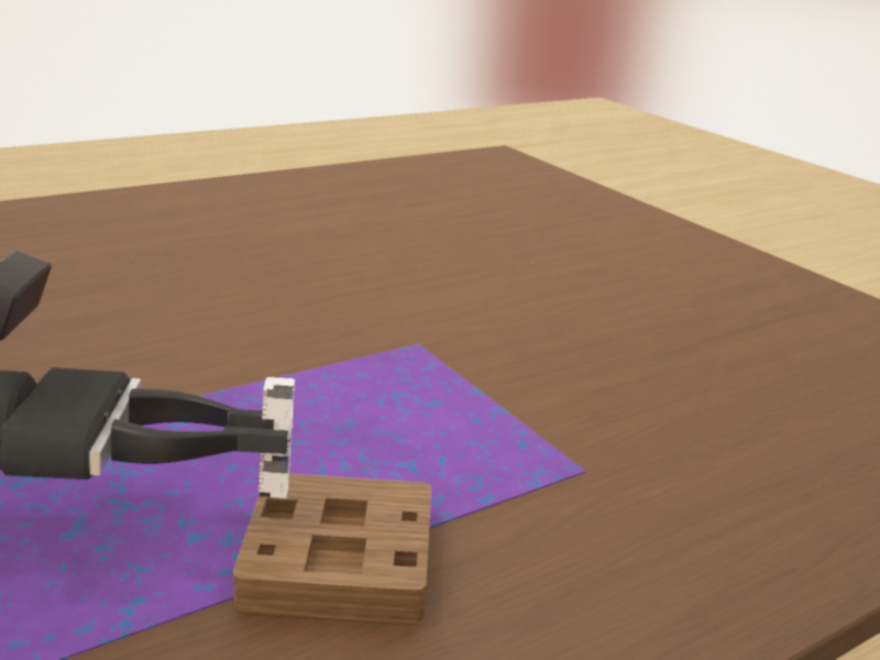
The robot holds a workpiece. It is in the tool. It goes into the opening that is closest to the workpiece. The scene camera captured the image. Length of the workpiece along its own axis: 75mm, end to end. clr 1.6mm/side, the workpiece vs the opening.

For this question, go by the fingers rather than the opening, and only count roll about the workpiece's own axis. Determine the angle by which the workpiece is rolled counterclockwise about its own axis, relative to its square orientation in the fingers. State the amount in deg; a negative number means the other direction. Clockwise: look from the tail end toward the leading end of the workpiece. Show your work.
Across its leading end, its midline runs from (260, 489) to (287, 491)
Square in the fingers, that would run from (260, 489) to (287, 491)
So it's rolled about 0°
Answer: 0

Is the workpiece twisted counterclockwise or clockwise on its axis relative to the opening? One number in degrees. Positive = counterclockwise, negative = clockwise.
6

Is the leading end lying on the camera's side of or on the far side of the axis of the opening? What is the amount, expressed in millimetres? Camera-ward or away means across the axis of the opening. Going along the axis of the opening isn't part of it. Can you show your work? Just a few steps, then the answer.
Leading end at (273, 490), opening at (279, 507)
Gap along the axis ≈ 21.6 mm
Pushed straight in, it lands at (274, 517)
Its miss has a component of 9.5 px towards the camera
Scale that way ≈ 0.92 px/mm
Offset = 9.5 / 0.92 = 10.3 mm
Answer: camera's side, 10.3 mm

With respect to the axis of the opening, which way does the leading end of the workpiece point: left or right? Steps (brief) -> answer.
Leading end at (273, 490)
50 mm back along its center line: (277, 420)
If it were straight, that would be at (272, 424)
The difference has a component of 5.1 px right
At about 1.62 px/mm, that's 5.1 / 1.62 = 3.1 mm
Its tail end leans asin(3.1 / 50) = 4° that way, so its leading end points left
Answer: left

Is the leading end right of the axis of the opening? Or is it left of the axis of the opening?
left

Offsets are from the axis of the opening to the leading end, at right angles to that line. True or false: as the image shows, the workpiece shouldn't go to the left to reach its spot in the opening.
True

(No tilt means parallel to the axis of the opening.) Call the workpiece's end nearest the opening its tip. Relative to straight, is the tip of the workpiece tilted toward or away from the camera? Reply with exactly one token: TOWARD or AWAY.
TOWARD
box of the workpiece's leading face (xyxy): [258, 483, 288, 498]
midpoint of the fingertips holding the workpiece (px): (288, 432)
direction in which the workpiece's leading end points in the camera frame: [-0.10, 0.94, 0.33]
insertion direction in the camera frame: [-0.06, 0.90, 0.44]
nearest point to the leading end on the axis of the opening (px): (278, 480)
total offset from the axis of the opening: 10.9 mm
